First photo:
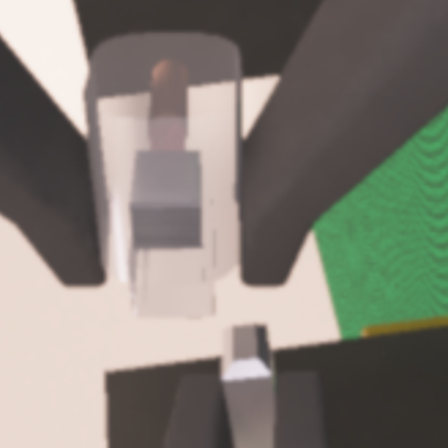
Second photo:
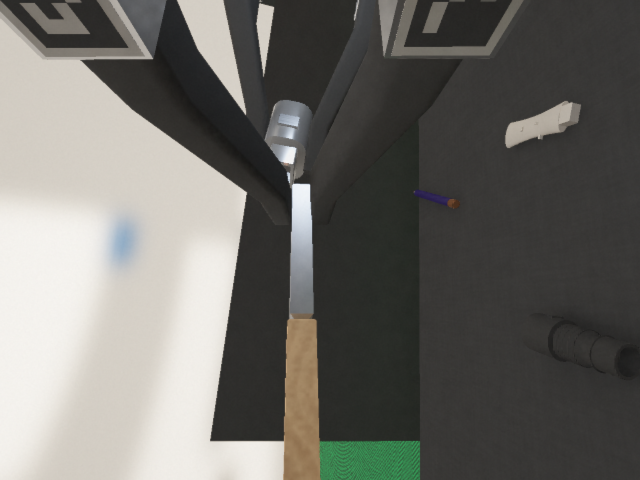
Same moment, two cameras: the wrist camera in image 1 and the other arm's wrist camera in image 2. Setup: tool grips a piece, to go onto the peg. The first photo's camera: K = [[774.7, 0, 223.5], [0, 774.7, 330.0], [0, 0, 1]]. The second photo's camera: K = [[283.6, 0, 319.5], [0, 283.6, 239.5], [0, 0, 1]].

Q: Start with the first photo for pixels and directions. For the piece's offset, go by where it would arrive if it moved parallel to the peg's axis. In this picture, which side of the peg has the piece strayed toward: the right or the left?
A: It has strayed toward the left.

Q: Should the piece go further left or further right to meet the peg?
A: right

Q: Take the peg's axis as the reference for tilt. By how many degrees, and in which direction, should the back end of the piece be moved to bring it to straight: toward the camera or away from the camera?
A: 5°, away from the camera

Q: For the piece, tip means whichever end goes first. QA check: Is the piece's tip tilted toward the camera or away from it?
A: The tip is tilted 5° away from the camera.

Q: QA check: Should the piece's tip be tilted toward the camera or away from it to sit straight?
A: The tip should be tilted 5° toward the camera.

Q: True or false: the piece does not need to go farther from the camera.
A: True

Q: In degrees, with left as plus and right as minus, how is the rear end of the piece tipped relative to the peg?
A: -8°

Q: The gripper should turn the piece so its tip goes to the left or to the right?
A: So the tip goes to the right.
